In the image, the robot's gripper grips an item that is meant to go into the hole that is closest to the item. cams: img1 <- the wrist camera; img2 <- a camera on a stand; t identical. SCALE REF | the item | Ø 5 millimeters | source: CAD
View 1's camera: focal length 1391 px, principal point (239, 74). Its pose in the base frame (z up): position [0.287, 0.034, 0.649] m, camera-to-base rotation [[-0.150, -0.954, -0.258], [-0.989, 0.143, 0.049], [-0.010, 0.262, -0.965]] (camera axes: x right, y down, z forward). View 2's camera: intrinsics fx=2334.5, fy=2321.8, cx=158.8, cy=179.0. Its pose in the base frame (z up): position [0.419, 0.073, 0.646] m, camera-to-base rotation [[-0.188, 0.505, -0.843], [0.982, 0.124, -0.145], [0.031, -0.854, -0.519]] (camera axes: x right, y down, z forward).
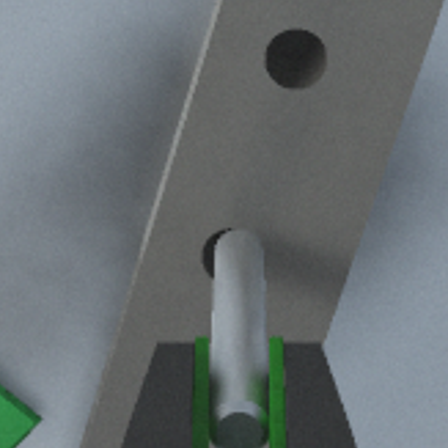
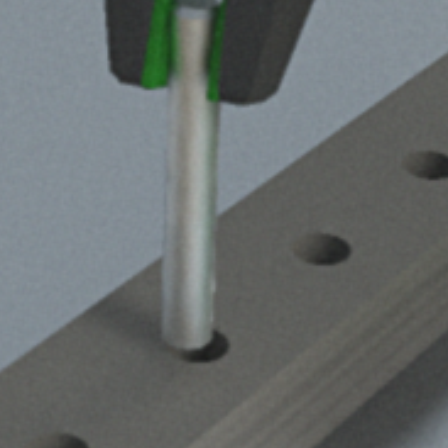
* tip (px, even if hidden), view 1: (239, 249)
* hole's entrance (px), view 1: (231, 256)
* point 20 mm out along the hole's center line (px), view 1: (228, 341)
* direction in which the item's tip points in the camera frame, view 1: [0.00, -0.26, 0.96]
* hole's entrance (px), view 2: (197, 344)
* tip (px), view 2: (186, 339)
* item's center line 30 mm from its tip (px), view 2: (195, 74)
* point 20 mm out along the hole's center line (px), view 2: (206, 173)
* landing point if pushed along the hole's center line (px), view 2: (185, 350)
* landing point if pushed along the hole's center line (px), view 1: (239, 244)
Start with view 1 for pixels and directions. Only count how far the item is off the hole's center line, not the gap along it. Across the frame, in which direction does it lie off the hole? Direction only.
right
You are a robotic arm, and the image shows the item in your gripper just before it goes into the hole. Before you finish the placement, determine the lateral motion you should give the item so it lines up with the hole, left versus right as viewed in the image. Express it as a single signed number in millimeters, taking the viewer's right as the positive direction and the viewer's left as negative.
-0.7 mm
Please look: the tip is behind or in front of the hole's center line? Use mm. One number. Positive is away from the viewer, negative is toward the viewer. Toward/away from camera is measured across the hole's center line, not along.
-1.5
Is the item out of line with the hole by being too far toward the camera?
Yes
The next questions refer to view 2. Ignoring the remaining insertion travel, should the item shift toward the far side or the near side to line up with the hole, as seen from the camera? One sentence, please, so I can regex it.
It should shift toward the far side.
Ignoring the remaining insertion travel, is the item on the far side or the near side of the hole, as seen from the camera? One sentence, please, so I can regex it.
It is on the near side.
